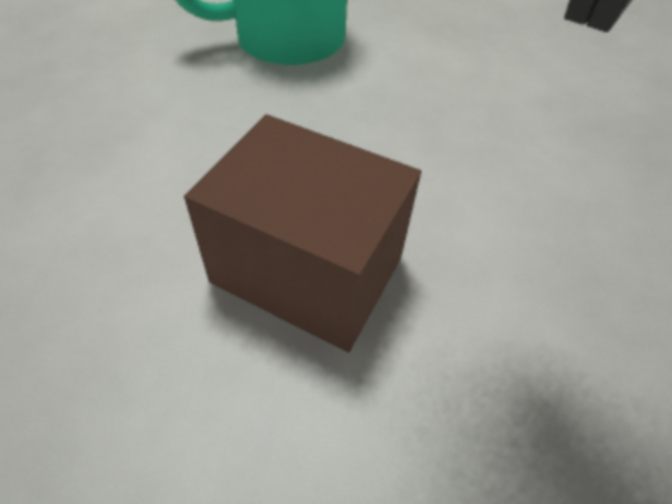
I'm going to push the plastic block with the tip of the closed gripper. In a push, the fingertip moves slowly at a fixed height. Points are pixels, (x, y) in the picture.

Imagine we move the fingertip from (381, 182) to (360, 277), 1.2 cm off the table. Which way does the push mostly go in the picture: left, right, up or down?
down

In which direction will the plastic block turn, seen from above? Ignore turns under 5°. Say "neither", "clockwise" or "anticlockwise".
clockwise
